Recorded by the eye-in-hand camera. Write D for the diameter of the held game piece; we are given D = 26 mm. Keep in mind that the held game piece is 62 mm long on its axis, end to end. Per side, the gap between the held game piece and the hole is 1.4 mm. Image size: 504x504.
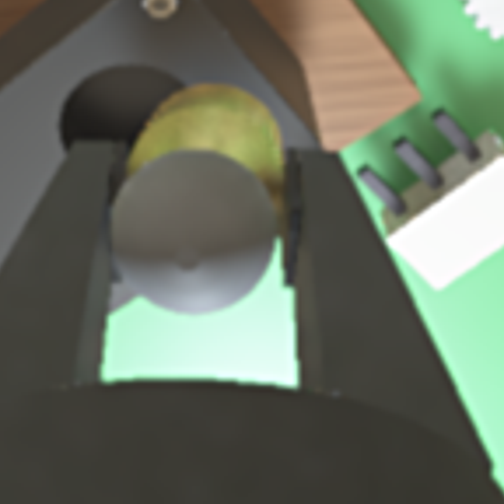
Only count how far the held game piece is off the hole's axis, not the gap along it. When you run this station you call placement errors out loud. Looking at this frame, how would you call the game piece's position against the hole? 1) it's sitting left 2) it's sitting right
2
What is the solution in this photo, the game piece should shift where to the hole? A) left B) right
A
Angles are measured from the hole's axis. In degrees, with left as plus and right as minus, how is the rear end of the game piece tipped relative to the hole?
+5°
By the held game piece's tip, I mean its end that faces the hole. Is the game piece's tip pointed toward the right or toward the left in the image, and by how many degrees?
Toward the right, 5°
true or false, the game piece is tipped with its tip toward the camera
false
